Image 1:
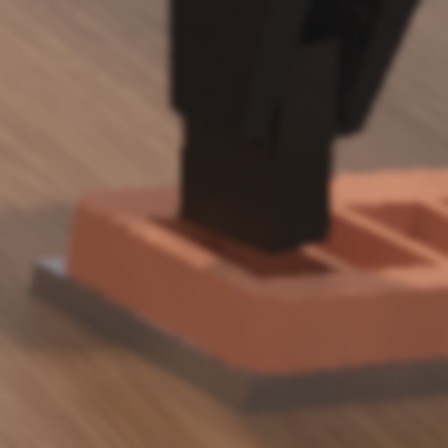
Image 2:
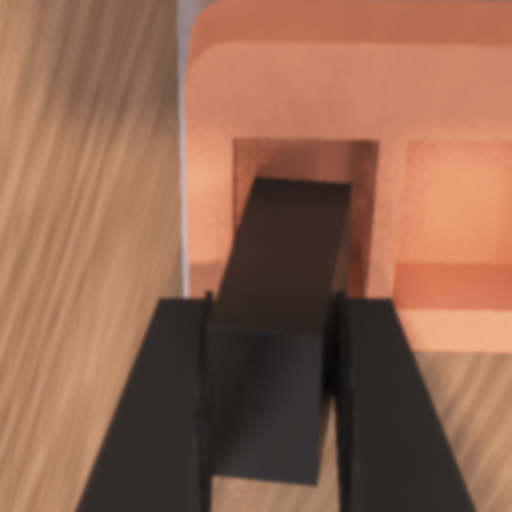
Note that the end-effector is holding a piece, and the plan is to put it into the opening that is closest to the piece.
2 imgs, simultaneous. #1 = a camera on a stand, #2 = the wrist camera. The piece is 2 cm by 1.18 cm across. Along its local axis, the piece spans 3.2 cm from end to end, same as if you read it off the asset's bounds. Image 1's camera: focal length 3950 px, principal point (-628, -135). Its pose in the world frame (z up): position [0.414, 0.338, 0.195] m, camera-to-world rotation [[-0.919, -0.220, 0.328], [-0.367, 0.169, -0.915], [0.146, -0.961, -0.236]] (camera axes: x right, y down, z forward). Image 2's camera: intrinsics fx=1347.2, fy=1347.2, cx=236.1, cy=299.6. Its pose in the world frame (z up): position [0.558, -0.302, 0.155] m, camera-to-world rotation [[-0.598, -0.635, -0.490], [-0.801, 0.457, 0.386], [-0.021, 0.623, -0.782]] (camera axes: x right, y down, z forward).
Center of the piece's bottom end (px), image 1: (253, 230)
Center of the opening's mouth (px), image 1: (243, 245)
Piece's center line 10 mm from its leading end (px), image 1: (255, 167)
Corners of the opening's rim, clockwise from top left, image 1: (142, 218), (227, 213), (345, 273), (259, 279)
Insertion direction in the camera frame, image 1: [-0.15, 0.96, 0.24]
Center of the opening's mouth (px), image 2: (302, 227)
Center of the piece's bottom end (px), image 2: (301, 250)
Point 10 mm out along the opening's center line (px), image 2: (303, 275)
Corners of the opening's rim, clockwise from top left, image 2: (232, 137), (380, 140), (365, 308), (231, 306)
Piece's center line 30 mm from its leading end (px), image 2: (266, 399)
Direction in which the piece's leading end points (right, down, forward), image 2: [0.16, -0.55, 0.82]
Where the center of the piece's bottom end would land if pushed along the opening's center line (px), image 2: (301, 236)
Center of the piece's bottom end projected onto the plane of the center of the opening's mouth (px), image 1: (249, 248)

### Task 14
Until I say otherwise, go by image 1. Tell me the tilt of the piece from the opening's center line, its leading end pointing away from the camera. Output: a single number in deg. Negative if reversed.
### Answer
+3.1

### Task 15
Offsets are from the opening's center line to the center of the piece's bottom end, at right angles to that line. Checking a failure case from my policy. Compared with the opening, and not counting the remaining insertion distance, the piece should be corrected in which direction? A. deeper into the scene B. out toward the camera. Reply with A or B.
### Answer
A

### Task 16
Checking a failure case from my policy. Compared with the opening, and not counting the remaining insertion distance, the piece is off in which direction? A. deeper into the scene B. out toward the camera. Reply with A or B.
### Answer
B

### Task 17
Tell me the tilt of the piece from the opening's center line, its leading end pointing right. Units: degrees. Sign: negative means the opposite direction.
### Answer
+8.7

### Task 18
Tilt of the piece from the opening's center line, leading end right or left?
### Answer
Right
